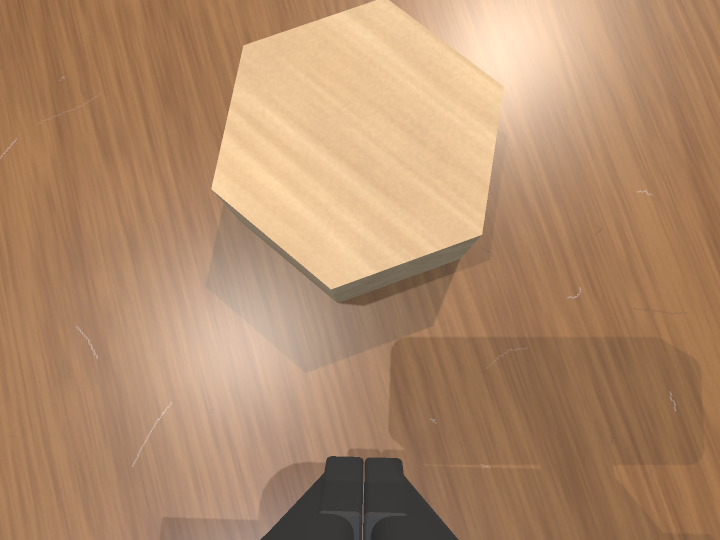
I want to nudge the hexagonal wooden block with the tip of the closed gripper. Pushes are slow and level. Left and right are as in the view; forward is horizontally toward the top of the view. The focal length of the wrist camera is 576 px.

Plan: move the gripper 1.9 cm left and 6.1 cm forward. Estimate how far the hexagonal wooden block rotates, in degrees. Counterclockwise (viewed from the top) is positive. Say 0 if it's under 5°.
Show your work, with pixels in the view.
The push goes from [363, 497] to [279, 210].
In the view, it goes mostly up.
The center of mass is at [359, 160].
The push's line passes left of the center of mass.
Pushing up, left of the center of mass, turns it clockwise.
Answer: -26

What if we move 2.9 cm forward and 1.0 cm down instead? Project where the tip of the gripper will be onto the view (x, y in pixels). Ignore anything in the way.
[363, 357]
